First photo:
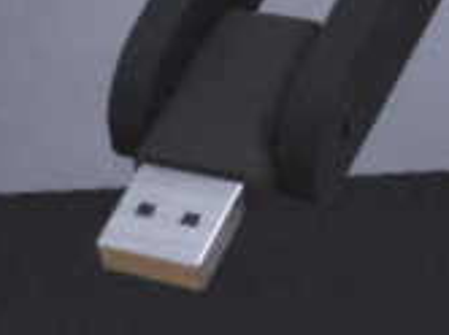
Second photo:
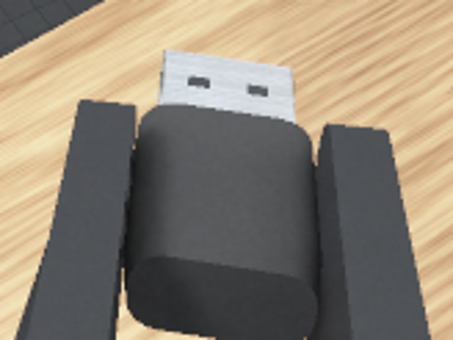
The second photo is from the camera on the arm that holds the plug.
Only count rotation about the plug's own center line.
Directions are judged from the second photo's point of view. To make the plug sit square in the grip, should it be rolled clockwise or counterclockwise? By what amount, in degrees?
3° counterclockwise
